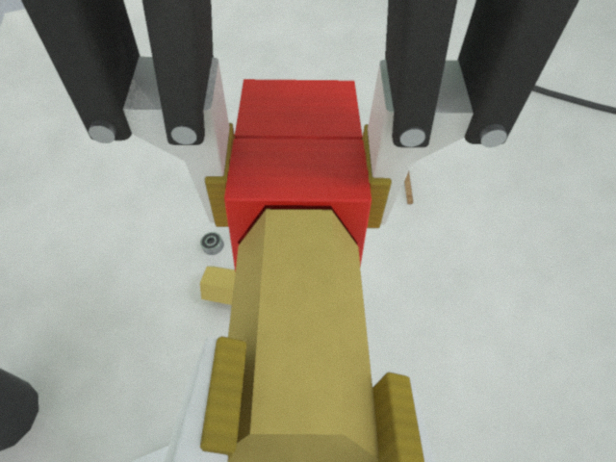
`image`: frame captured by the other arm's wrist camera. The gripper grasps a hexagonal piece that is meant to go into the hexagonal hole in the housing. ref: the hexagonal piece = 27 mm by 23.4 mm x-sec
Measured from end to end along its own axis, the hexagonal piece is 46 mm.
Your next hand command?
It's lined up and straight, so push it straight in.
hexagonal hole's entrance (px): (297, 243)
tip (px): (298, 246)
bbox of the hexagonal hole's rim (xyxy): [240, 204, 355, 275]
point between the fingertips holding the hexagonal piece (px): (300, 381)
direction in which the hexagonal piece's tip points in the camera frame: [0.00, -0.74, 0.67]
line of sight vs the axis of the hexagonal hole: 49 degrees
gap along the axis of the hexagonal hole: 1.2 mm
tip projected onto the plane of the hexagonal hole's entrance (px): (298, 242)
